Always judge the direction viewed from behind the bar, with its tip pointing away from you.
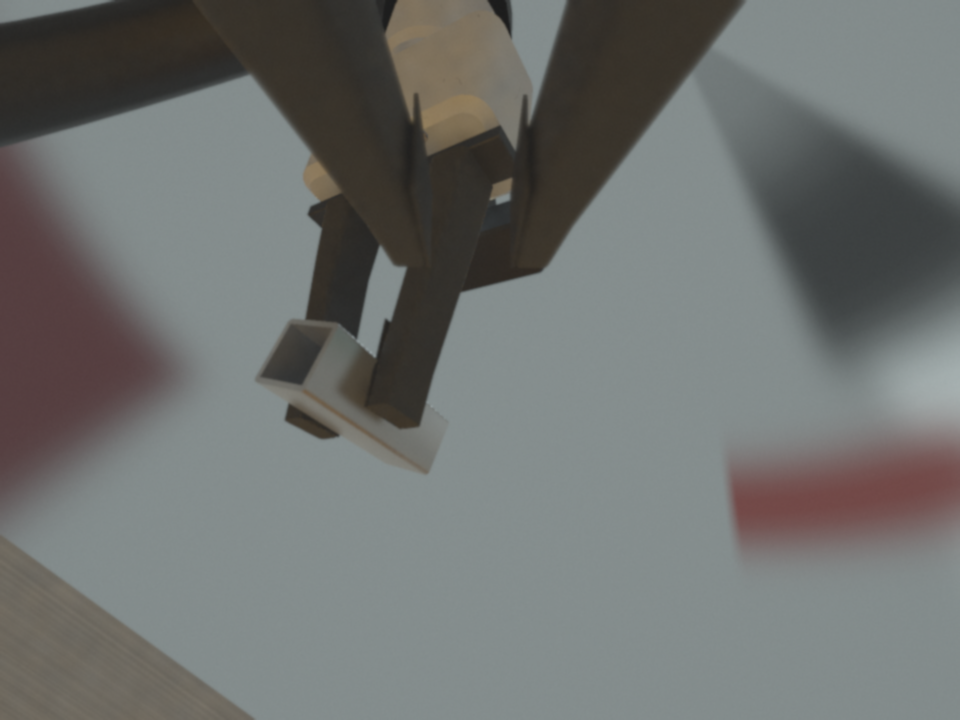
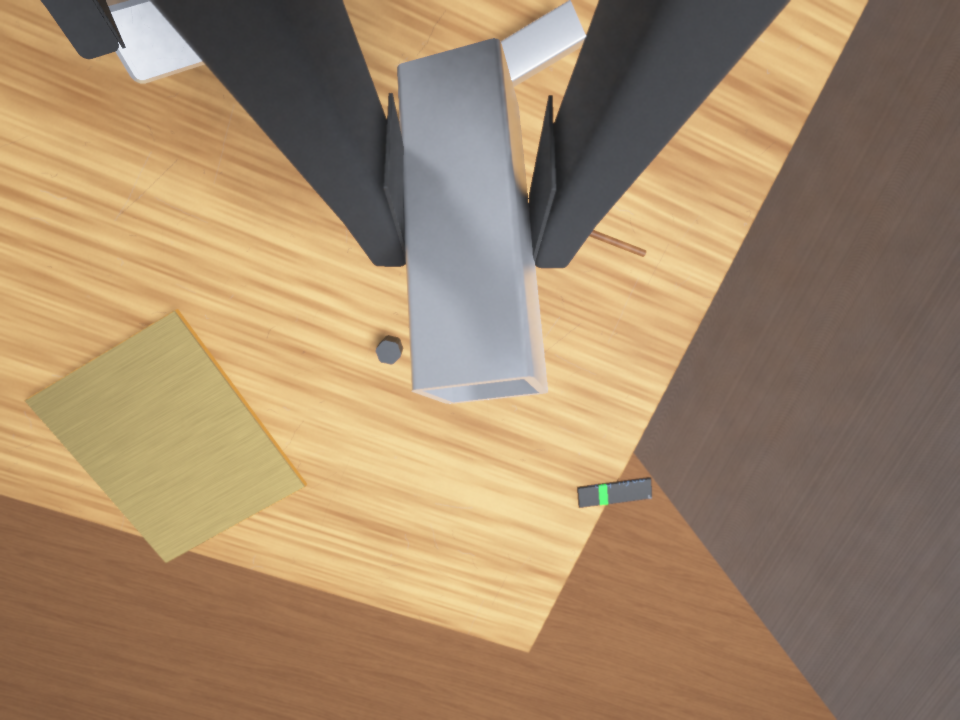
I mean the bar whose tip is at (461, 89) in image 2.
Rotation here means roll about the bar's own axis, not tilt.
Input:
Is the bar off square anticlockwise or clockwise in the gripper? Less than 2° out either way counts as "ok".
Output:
Anticlockwise

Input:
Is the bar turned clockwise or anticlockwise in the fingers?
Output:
Anticlockwise
